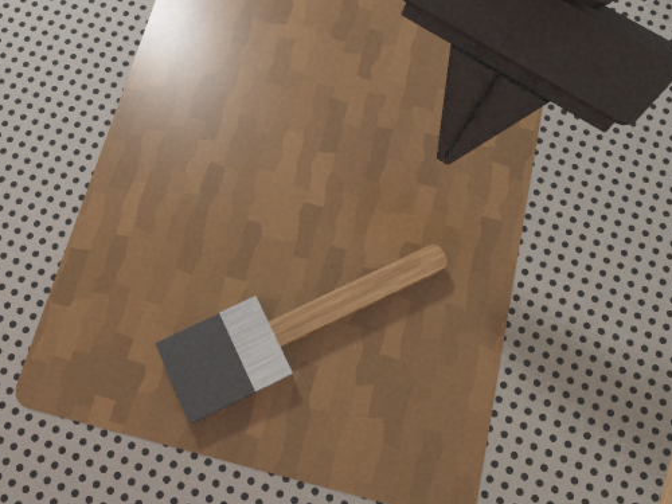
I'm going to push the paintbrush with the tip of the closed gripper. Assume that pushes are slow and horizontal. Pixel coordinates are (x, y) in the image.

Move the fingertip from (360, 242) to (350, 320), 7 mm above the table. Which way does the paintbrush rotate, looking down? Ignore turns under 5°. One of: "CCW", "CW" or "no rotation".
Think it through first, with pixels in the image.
In the image, it goes mostly down.
The center of mass is at (277, 333).
The push's line passes right of the center of mass.
Pushing down, right of the center of mass, turns it clockwise.
Answer: CW
